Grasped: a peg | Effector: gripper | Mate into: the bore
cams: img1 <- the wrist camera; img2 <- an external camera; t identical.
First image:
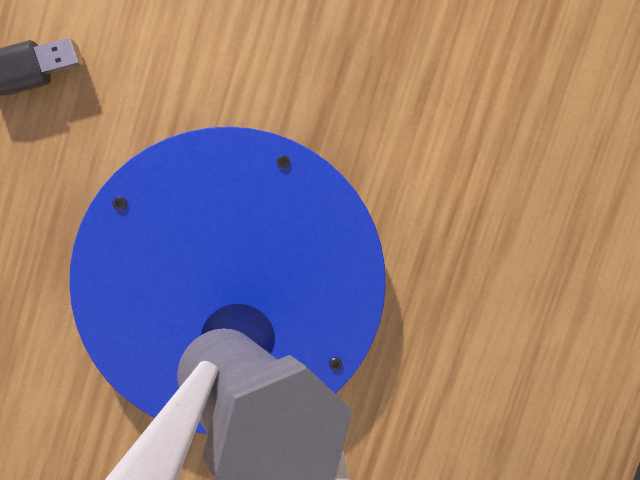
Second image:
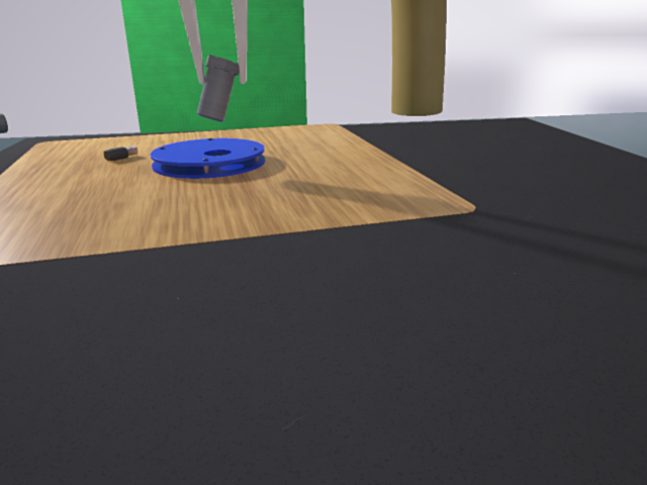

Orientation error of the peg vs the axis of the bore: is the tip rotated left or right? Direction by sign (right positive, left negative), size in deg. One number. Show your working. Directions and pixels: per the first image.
Tip at [218, 368]
50 mm back along its center line: [284, 439]
If it were straight, that would be at [196, 450]
The difference has a component of 83.6 px right
At about 4.93 px/mm, that's 83.6 / 4.93 = 17.0 mm
Its rear end leans asin(17.0 / 50) = 20° that way, so its tip points left
Answer: -20
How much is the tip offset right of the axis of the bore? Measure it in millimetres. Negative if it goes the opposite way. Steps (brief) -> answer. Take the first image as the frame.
Tip at [218, 368], bore at [237, 340]
Gap along the axis ≈ 30.7 mm
Pushed straight in, it lands at [226, 338]
Its miss has a component of 11.7 px left
Scale that way ≈ 3.0 px/mm
Offset = 11.7 / 3.0 = 3.9 mm
Answer: -3.9
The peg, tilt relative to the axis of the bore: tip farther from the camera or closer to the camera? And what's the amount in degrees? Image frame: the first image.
5 degrees farther
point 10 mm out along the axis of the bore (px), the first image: [236, 349]
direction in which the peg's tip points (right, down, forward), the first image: [-0.43, -0.09, 0.90]
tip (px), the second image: [210, 118]
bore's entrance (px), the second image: [217, 152]
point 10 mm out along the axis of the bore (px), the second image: [216, 141]
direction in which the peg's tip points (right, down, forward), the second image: [-0.28, 0.94, 0.18]
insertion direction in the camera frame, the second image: [0.02, 0.93, 0.38]
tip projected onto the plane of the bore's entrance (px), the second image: [213, 153]
